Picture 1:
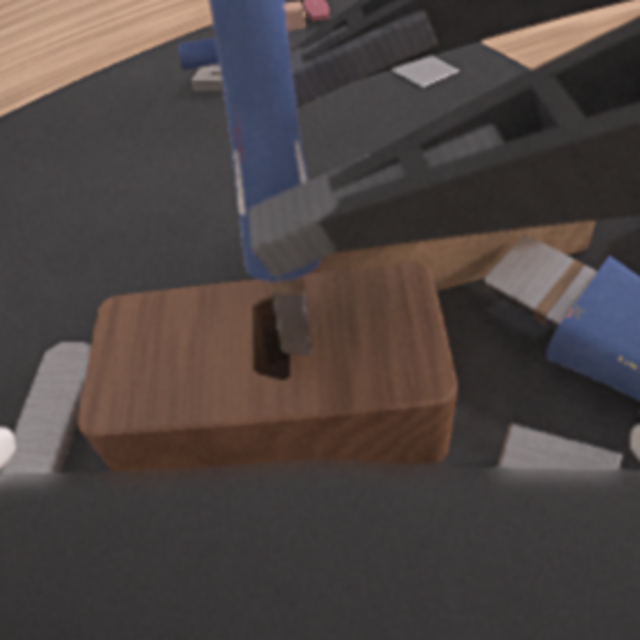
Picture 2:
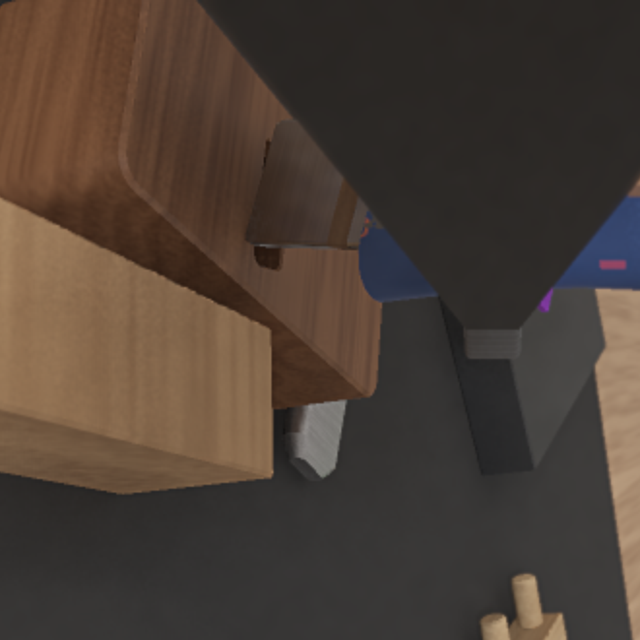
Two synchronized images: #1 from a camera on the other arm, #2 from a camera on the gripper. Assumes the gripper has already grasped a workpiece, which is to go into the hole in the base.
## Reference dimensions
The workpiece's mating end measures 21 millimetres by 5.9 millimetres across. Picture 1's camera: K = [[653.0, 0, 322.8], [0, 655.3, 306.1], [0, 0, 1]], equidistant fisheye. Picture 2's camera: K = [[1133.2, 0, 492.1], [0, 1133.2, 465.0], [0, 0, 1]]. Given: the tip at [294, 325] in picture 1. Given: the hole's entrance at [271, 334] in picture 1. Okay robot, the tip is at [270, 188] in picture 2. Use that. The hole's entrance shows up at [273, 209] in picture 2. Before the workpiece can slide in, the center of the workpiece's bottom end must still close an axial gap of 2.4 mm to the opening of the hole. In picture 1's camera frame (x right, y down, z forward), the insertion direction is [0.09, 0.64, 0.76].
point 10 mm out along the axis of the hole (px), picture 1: [263, 303]
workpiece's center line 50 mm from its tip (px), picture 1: [259, 87]
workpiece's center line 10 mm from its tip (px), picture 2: [325, 189]
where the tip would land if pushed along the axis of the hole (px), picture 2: [257, 191]
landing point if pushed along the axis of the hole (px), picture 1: [295, 332]
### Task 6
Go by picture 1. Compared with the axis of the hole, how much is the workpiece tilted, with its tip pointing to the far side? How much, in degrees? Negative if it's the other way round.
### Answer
-12
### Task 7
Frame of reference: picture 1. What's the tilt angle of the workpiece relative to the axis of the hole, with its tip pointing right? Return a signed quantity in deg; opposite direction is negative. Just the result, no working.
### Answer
-2
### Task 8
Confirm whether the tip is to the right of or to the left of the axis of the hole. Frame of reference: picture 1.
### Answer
right
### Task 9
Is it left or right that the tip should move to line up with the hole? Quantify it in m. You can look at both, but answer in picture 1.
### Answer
left, 0.0050 m
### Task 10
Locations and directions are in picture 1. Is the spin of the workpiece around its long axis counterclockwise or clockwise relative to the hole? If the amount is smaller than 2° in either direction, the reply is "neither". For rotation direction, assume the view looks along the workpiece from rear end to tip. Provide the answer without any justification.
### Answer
counterclockwise
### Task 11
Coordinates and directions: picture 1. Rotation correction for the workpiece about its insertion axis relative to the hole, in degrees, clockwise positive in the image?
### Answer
+4
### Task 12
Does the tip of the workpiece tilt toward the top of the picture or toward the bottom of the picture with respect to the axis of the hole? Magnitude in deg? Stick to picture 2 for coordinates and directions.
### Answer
up, 10°
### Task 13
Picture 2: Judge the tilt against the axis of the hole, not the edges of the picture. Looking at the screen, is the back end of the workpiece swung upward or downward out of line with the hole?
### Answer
downward
